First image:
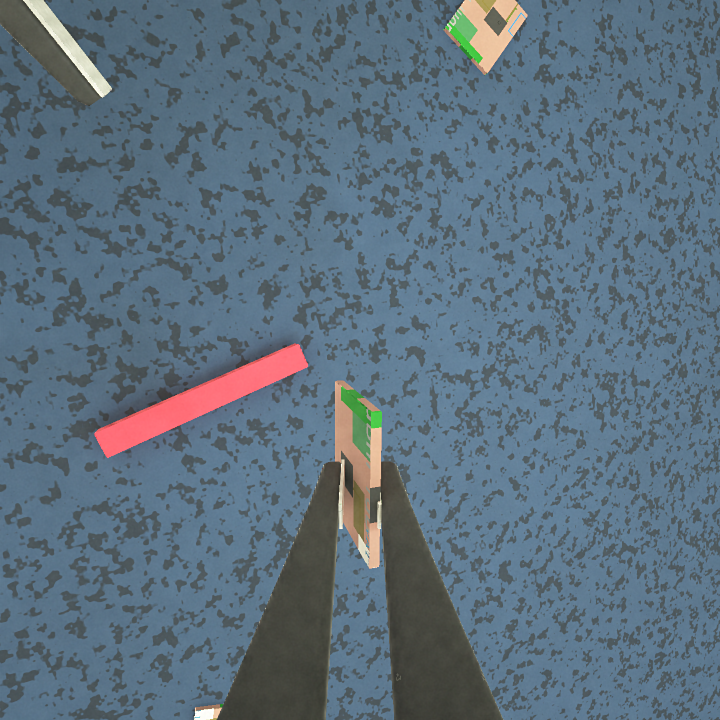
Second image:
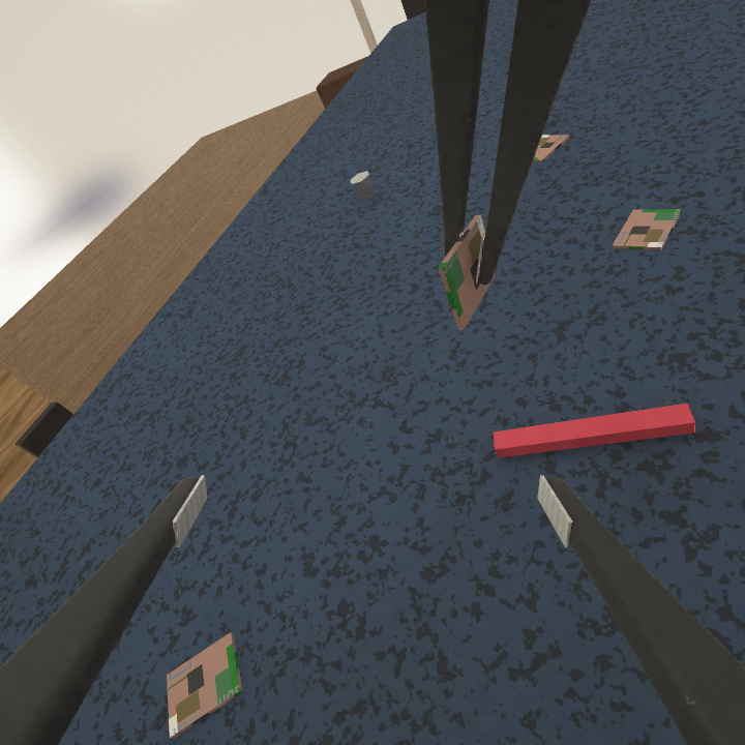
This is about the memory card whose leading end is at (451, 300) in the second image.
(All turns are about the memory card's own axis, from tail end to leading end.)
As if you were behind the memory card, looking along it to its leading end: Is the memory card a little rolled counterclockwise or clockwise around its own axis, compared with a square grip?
Clockwise
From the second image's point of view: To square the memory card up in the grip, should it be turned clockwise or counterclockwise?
Clockwise
